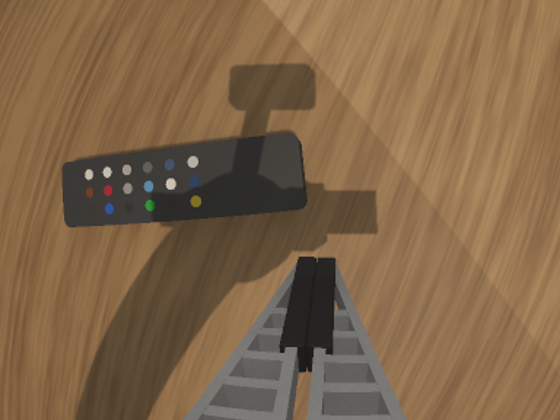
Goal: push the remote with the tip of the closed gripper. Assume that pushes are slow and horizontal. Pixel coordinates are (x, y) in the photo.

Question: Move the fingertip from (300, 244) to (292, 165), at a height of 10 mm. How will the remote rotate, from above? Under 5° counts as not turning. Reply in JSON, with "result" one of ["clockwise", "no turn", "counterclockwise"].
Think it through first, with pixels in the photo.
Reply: In the photo, it goes mostly up.
The center of mass is at (171, 185).
The push's line passes right of the center of mass.
Pushing up, right of the center of mass, turns it counterclockwise.
Answer: {"result": "counterclockwise"}
